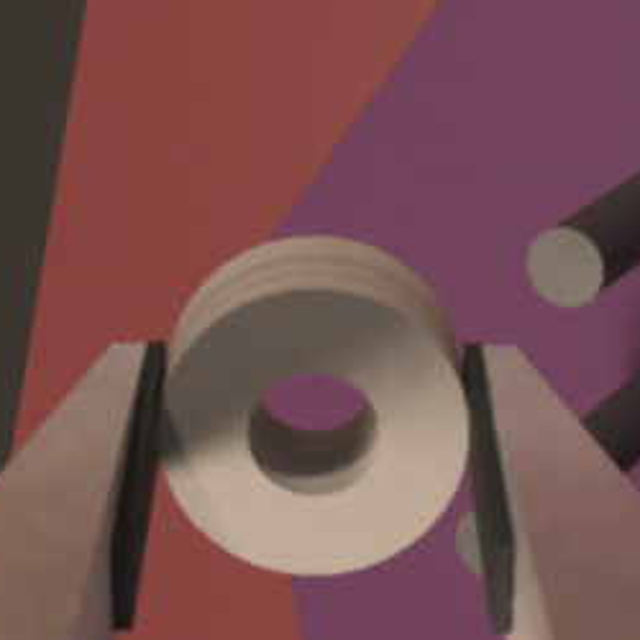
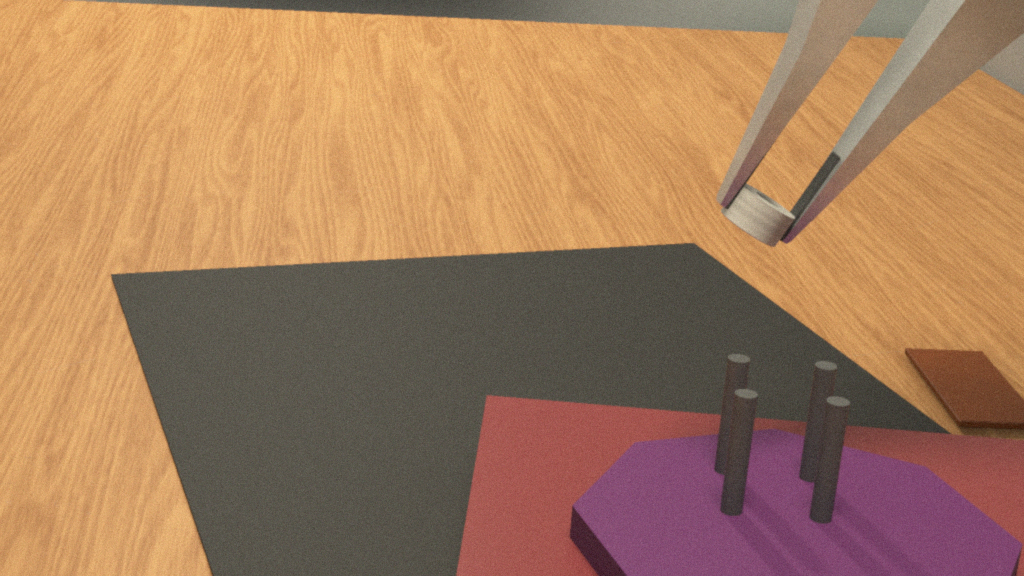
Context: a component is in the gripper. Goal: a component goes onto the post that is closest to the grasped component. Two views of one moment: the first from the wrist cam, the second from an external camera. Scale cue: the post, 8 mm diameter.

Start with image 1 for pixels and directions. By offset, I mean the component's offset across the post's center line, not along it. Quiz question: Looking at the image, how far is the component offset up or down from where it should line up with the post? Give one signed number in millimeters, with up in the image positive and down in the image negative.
+4.7 mm
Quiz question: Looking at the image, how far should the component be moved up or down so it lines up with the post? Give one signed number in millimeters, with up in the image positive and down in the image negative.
-4.7 mm
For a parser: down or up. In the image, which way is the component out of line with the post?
up
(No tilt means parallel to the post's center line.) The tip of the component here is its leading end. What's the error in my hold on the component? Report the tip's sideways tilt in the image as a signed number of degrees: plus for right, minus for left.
-29°
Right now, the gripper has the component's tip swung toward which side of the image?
Left
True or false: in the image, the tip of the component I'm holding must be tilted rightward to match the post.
True
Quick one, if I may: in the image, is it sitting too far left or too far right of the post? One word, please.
left
